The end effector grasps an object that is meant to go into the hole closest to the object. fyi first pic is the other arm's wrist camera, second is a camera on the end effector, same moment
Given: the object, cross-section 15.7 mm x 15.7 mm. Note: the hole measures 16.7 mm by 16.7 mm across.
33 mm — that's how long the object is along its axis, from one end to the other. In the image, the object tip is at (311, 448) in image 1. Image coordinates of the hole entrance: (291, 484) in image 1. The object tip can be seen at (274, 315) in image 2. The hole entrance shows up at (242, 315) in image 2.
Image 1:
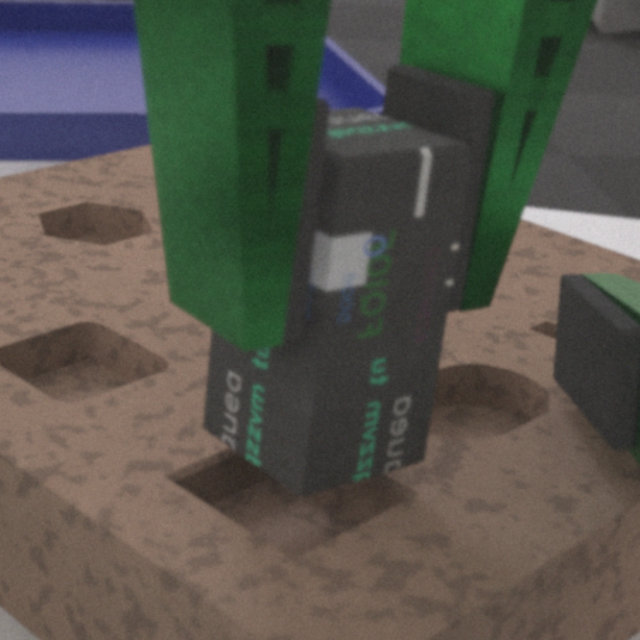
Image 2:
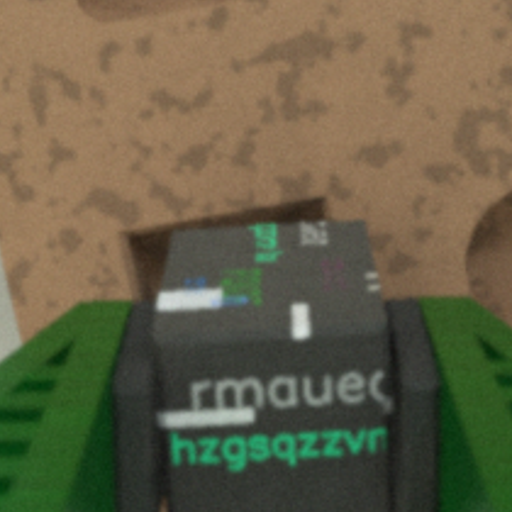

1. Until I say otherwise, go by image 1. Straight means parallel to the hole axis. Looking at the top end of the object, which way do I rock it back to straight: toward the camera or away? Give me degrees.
Toward the camera, 3°
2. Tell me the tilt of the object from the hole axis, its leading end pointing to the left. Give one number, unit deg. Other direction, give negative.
1
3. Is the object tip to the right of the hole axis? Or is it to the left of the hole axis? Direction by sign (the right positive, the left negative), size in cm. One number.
0.17
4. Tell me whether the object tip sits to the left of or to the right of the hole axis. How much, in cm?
right, 0.17 cm
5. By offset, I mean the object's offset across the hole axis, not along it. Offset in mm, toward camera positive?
-2.5 mm
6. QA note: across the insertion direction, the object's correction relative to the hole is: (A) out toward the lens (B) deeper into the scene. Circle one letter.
A
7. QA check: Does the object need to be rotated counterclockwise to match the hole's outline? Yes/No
Yes
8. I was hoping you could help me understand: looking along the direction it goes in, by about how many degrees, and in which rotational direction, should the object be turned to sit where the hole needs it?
7° counterclockwise
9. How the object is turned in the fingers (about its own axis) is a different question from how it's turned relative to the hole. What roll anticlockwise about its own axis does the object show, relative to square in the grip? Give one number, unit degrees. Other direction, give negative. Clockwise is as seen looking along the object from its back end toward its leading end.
3
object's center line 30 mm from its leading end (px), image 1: (347, 156)
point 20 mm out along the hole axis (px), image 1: (308, 300)
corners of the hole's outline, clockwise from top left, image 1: (172, 476), (289, 426), (410, 492), (293, 553)
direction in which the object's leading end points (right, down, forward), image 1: [-0.08, 0.93, 0.36]
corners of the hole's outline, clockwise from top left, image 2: (126, 238), (322, 204), (356, 391), (166, 422)
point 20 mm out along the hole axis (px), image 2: (225, 394)
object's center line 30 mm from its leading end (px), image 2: (276, 431)
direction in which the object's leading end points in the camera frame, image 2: [-0.02, -0.28, 0.96]
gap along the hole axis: 0.29 cm
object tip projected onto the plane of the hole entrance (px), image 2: (276, 305)
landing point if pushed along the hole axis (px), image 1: (309, 473)
